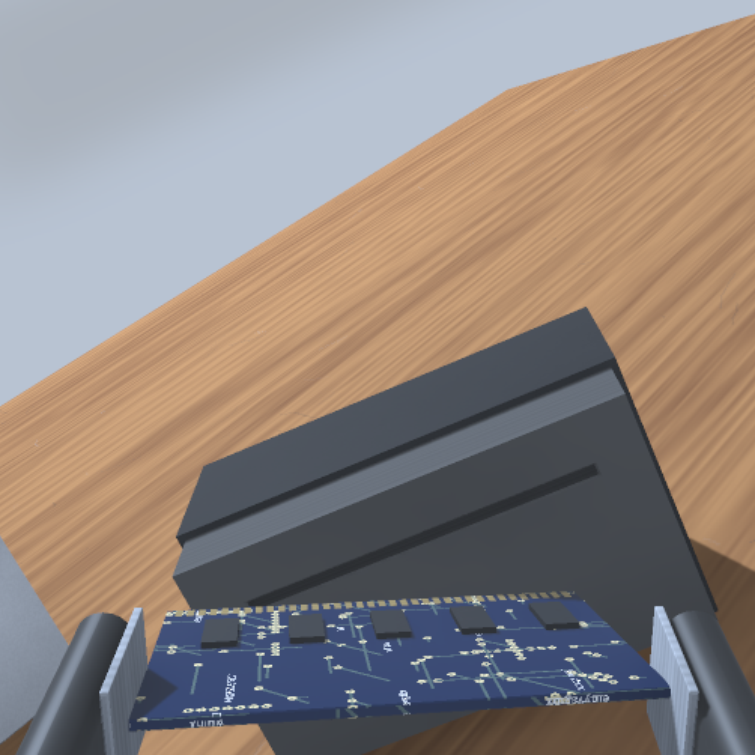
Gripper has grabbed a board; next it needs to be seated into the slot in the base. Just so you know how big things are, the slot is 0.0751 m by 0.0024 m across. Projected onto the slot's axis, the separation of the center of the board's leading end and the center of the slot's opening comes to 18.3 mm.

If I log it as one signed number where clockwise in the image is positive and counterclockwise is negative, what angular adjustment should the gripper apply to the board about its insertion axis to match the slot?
-23.9°
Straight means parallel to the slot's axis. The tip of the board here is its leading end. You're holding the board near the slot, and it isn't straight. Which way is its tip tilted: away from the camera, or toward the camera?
away
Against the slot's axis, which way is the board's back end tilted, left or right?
Right
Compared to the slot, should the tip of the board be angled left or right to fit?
Right.
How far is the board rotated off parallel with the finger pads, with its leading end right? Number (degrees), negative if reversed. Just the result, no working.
-6.4
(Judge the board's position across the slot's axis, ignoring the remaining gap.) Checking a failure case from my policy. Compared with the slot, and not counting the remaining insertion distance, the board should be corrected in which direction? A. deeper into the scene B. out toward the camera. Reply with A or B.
B
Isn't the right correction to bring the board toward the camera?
Yes
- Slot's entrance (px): [419, 540]
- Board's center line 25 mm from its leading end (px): [388, 648]
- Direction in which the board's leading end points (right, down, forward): [-0.11, -0.02, 0.99]
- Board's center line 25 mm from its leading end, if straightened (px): [371, 691]
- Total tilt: 18.0°
